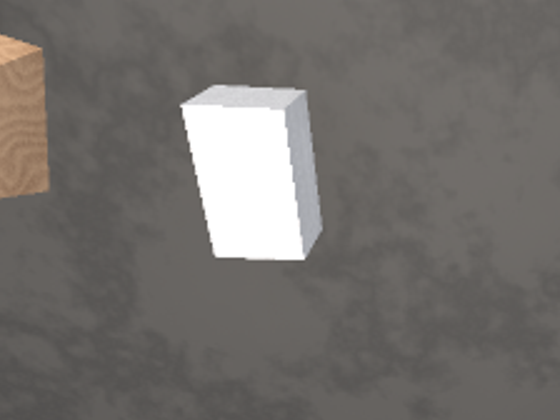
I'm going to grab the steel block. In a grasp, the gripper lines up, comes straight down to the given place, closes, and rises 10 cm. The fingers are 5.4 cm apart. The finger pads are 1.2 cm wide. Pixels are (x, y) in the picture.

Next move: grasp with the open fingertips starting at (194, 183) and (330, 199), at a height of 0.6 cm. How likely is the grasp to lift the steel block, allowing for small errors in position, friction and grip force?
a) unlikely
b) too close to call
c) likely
c
